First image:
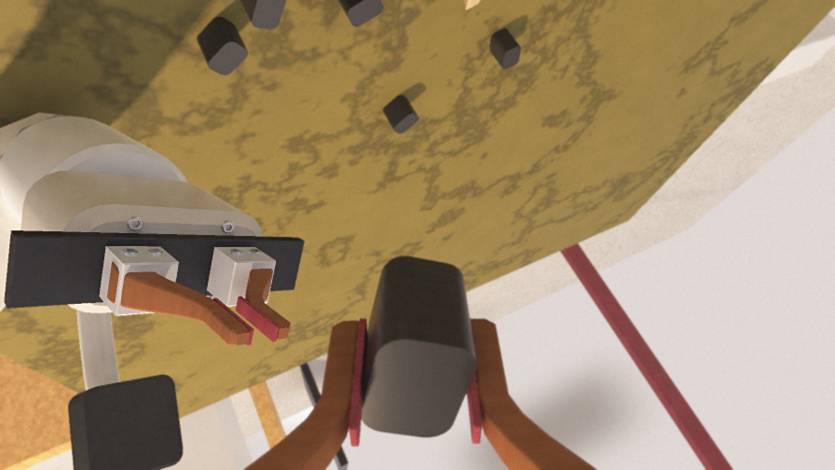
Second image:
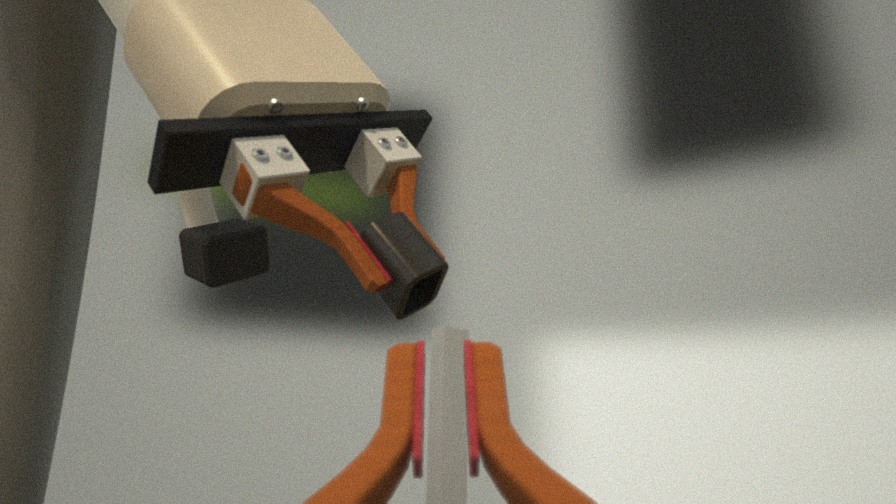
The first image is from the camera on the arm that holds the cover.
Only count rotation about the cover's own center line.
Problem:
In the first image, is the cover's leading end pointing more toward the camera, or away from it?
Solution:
away
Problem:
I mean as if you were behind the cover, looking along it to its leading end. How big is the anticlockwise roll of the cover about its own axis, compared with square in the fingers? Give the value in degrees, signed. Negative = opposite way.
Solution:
-14
